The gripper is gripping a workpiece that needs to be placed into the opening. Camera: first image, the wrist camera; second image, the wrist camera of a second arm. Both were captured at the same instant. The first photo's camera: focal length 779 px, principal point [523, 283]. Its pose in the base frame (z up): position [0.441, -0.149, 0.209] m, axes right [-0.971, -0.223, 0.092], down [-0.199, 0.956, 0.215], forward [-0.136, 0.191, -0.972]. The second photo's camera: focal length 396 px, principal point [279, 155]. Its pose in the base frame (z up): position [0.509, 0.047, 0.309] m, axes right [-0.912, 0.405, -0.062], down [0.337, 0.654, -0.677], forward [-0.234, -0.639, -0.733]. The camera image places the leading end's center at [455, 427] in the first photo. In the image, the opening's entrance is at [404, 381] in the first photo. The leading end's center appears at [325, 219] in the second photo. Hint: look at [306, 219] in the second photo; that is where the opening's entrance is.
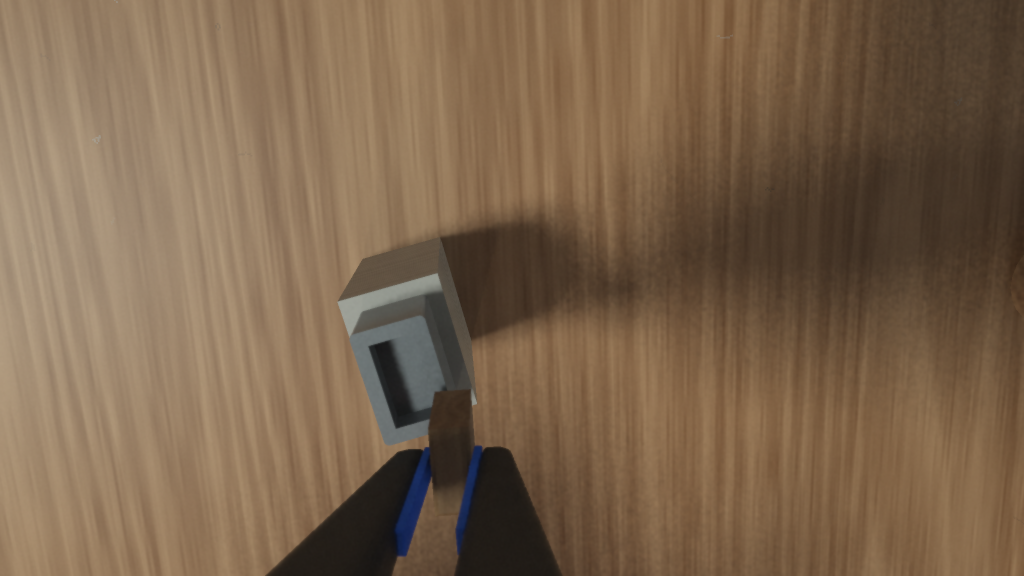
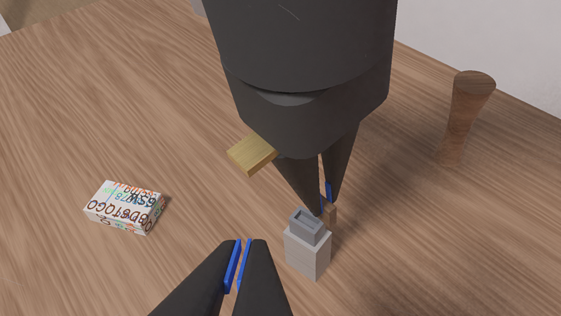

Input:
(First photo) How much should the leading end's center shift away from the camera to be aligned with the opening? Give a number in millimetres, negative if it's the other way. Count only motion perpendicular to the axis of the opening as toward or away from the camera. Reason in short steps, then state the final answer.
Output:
The first photo: leading end at [455, 427], opening at [404, 381]
The second photo: leading end at [325, 219], opening at [306, 219]
Let g be the gap along the axis, d the offset away from the first photo's camera, and s the offset to the right in the first photo
s ≈ 10.4 mm
In the first photo it looks 7.2 mm out along the axis: 0.34 g + 0.94 d - 0.1 s = 7.2
In the second photo it looks -0.1 mm out along the axis: 0.55 g - 0.7 d + 0.46 s = -0.1
Solving: g = 1.6 mm, d = 8.2 mm
=> -8.2
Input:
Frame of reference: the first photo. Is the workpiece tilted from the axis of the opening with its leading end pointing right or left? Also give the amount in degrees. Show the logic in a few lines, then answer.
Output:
Leading end at [455, 427]
20 mm back along its center line: [452, 471]
If it were straight, that would be at [456, 474]
The difference has a component of 4.9 px left
At about 5.96 px/mm, that's 4.9 / 5.96 = 0.8 mm
Its back end leans asin(0.8 / 20) = 2° that way, so its leading end points right
=> right, 2 degrees
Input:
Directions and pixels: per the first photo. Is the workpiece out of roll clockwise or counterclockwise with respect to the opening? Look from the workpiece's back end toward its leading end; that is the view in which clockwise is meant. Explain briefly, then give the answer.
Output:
Across its leading end, its midline runs from [442, 428] to [469, 426]
Matched to the opening, that would run from [442, 431] to [469, 423]
So it's rolled about 12° clockwise
=> clockwise
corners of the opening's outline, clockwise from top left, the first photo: [368, 346], [412, 333], [439, 416], [395, 428]
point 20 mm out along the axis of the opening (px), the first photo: [397, 422]
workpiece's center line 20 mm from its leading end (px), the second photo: [324, 203]
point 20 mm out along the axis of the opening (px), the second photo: [306, 203]
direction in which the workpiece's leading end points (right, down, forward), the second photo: [0.11, 0.67, 0.73]
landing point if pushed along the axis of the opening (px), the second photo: [325, 220]
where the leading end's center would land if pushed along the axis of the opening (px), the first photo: [455, 424]
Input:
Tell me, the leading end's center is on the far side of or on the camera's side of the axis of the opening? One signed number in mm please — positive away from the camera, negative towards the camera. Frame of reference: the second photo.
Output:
-0.6
